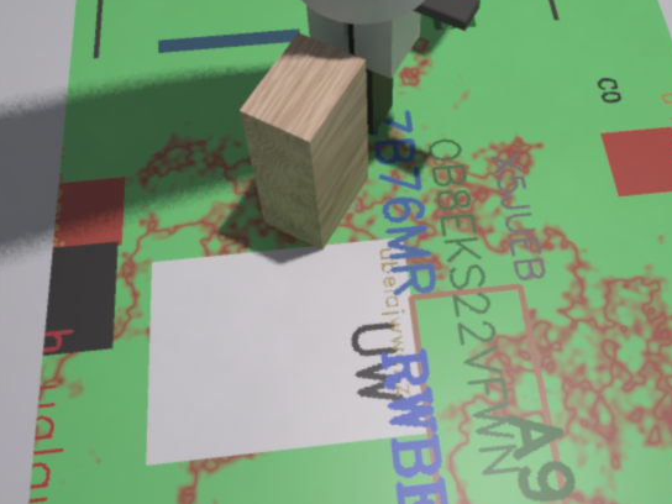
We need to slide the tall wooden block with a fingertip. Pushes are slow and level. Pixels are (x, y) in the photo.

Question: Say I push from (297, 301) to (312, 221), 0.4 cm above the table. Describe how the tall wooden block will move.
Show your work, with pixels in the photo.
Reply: In the photo, it goes mostly up.
The center of mass is at (311, 147). Projected to the push's height, it's at (316, 194).
The push's line passes through the center of mass.
Pushing up, through the center of mass, slides it with almost no turn.
Answer: It slides along with almost no turn.
